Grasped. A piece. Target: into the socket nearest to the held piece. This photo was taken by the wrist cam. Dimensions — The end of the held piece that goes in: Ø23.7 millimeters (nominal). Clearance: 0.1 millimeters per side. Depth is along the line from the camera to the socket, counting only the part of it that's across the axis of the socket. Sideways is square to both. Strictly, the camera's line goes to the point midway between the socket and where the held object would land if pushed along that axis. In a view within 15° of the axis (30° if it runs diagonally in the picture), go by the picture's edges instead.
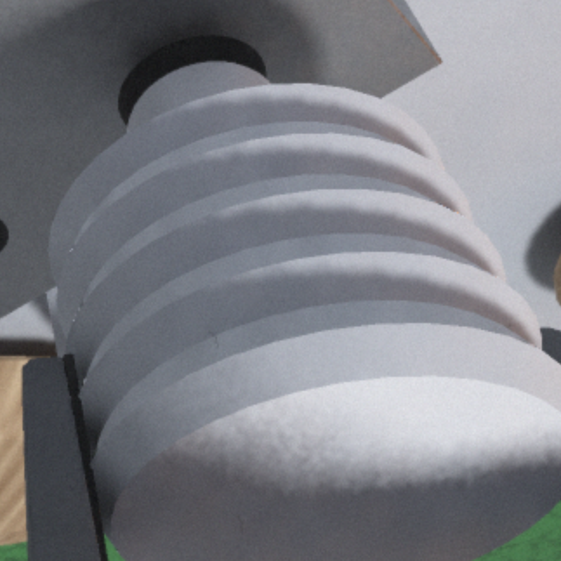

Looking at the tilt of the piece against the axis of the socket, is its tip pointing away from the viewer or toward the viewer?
away
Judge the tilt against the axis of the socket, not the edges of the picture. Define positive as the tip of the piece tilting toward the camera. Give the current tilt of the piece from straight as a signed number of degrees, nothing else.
-5
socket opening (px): (191, 92)
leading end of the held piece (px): (200, 118)
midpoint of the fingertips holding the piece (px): (284, 357)
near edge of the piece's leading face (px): (183, 67)
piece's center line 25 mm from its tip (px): (241, 233)
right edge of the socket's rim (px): (265, 66)
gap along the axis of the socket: 6 mm
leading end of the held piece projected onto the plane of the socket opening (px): (191, 91)
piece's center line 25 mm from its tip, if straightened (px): (244, 242)
